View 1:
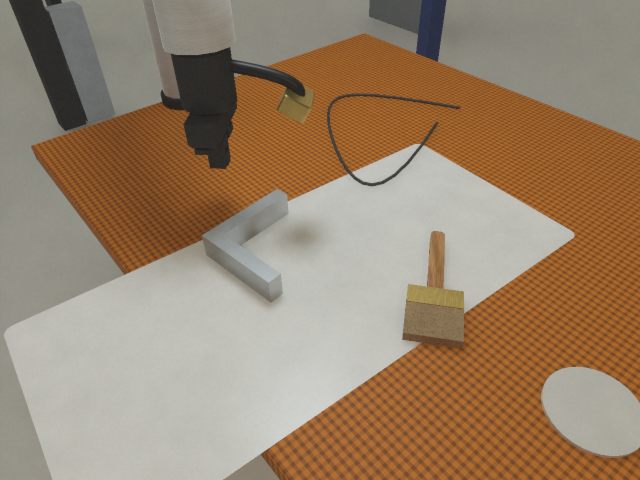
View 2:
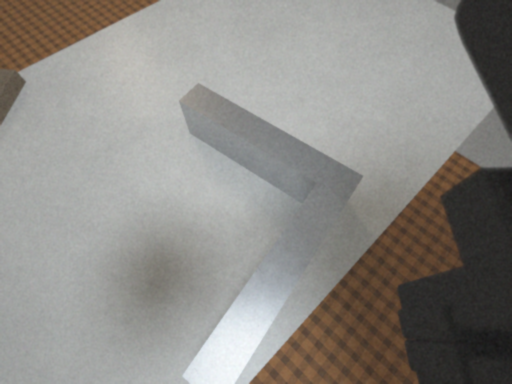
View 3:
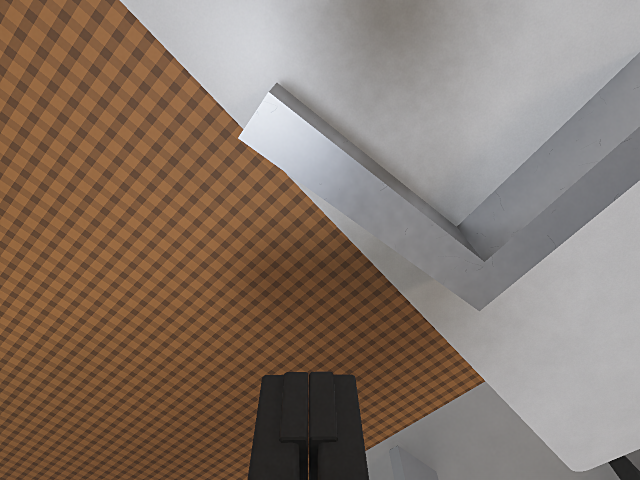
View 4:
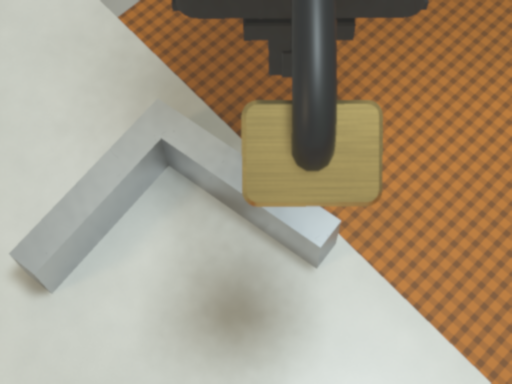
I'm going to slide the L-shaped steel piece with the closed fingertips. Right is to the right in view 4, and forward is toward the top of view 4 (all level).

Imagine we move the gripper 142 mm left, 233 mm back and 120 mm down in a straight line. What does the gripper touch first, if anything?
The table
